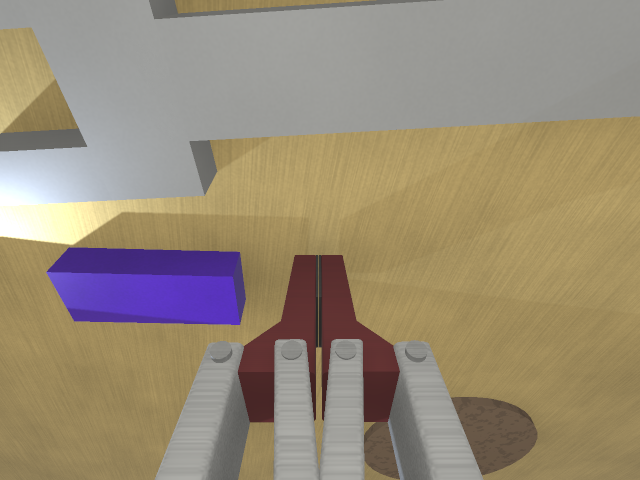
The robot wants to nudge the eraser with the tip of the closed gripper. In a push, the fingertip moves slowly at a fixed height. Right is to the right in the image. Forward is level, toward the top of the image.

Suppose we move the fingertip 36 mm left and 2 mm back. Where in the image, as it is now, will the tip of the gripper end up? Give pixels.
(206, 286)

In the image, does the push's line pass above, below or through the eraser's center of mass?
Through it

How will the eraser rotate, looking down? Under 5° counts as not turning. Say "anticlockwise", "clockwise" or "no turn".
no turn

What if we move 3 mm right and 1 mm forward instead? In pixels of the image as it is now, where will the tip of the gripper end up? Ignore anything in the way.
(328, 280)
